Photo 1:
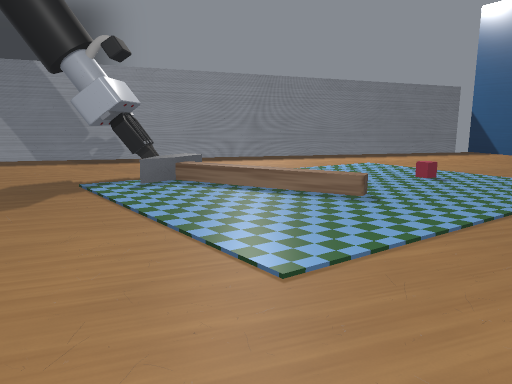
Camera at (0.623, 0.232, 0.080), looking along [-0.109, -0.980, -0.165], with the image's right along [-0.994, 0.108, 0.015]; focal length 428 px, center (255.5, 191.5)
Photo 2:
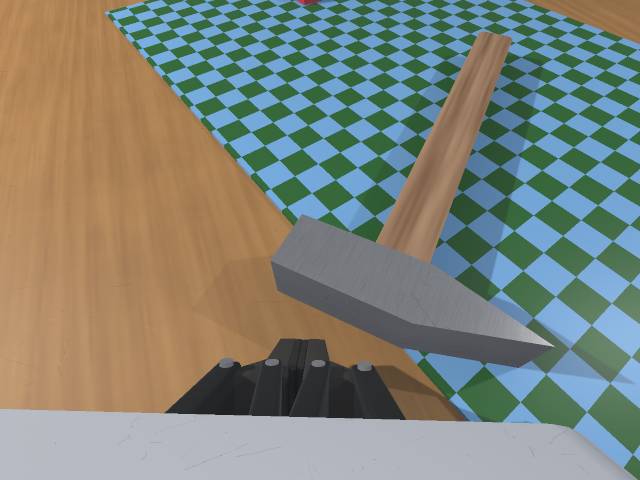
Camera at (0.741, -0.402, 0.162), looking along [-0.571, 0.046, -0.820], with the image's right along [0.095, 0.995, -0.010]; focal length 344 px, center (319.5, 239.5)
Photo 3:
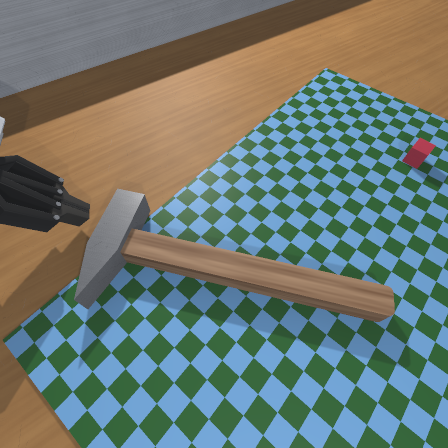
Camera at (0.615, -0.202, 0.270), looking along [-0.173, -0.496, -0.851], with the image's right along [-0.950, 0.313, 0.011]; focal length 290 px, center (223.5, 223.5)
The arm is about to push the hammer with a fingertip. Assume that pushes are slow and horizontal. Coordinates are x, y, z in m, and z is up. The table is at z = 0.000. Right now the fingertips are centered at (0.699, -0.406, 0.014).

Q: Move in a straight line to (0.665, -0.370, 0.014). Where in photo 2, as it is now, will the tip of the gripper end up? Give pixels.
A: (372, 282)

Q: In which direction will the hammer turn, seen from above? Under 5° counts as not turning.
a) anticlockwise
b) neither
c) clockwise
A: b
